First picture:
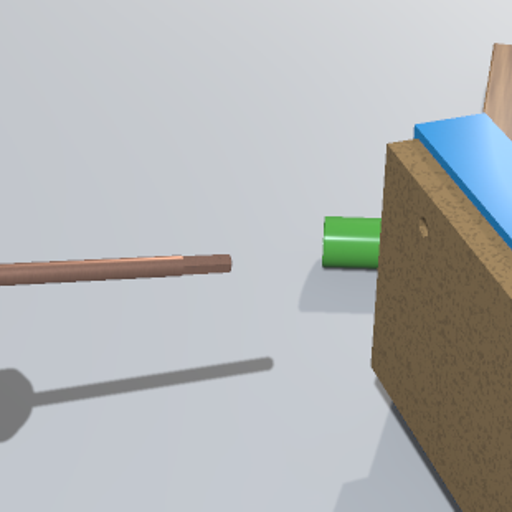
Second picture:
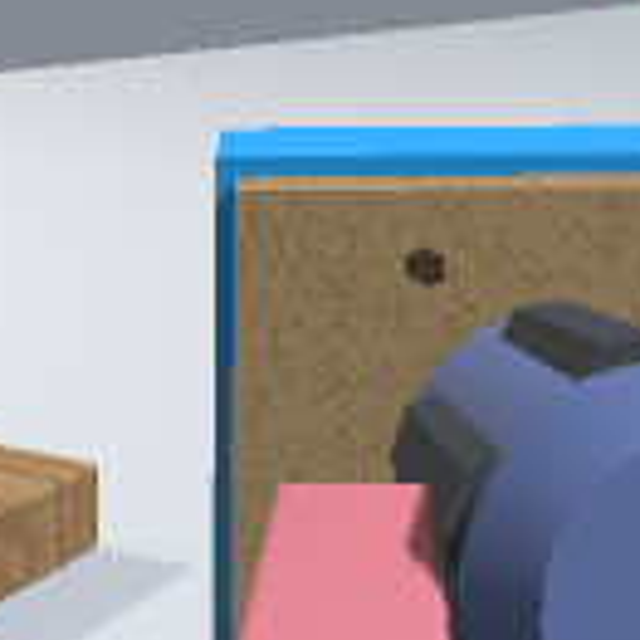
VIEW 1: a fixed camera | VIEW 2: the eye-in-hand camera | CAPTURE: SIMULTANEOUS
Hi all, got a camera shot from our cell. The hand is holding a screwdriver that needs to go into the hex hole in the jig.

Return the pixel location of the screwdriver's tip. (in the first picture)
[228, 263]
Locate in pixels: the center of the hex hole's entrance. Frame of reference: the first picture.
[423, 227]
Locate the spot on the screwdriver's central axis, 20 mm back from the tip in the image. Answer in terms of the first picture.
[130, 268]
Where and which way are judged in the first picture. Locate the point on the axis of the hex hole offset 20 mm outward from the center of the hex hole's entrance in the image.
[333, 244]
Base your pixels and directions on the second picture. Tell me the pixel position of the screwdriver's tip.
[441, 387]
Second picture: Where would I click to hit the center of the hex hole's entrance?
[425, 268]
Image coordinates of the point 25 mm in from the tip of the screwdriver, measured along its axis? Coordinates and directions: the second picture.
[474, 417]
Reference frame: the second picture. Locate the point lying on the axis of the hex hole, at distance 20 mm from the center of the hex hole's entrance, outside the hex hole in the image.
[437, 317]
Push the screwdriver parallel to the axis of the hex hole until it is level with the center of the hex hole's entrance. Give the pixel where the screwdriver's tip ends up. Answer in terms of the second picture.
[414, 272]
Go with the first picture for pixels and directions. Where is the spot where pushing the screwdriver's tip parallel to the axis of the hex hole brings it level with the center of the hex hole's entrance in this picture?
[421, 226]
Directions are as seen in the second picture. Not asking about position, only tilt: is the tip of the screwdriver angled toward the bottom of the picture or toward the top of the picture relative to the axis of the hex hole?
Down
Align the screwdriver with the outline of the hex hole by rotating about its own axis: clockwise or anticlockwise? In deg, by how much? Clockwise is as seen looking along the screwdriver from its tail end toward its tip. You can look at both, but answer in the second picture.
Hard to tell from this view: somewhere between 5 degrees clockwise and 25 degrees anticlockwise. I'd look again from closer, or from another side.
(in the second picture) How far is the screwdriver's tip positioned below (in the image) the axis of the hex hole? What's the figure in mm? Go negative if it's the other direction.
0.4
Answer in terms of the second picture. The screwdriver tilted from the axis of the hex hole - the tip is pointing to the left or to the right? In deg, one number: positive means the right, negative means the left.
-2
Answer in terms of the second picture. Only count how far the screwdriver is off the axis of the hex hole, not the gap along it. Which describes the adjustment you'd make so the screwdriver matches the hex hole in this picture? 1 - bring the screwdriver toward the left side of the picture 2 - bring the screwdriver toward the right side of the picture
2
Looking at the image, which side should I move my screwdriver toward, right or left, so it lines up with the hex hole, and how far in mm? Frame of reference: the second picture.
Right, 1.1 mm
